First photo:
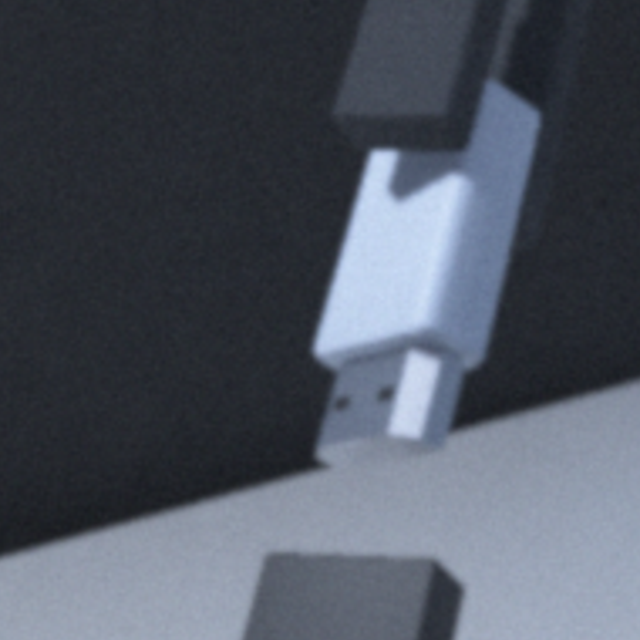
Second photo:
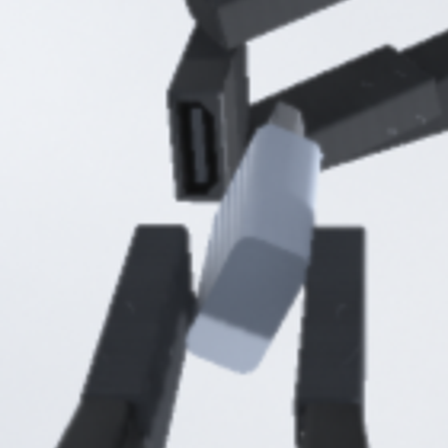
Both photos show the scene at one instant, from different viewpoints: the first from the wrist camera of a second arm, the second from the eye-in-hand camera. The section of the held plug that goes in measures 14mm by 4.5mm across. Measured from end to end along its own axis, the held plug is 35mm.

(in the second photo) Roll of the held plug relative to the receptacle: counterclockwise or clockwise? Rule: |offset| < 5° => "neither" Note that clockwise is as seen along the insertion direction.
clockwise

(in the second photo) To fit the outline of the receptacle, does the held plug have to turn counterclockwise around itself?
yes

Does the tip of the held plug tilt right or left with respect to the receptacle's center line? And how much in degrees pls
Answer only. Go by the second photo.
left, 1°

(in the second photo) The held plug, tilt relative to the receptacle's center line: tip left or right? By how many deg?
left, 1°

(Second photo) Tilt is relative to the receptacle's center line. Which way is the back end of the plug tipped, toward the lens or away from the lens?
Toward the lens

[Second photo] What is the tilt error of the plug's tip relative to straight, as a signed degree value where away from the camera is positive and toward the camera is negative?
+3°

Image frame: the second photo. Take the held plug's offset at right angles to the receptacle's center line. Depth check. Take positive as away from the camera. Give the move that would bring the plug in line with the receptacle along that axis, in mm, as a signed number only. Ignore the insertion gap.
+6.4

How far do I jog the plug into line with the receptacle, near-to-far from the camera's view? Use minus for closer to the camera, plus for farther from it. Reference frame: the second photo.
+6.4 mm
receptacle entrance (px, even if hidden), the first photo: (367, 568)
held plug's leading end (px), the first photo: (371, 453)
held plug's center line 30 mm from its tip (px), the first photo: (448, 164)
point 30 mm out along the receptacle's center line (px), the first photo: (434, 286)
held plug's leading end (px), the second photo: (272, 152)
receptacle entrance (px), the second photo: (198, 149)
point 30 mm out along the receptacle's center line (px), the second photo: (156, 276)
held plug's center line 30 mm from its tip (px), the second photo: (250, 280)
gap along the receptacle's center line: 6.9 mm
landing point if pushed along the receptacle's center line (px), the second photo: (278, 127)
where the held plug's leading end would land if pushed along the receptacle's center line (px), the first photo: (353, 525)

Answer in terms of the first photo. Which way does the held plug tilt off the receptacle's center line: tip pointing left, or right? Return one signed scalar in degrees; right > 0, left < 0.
-1
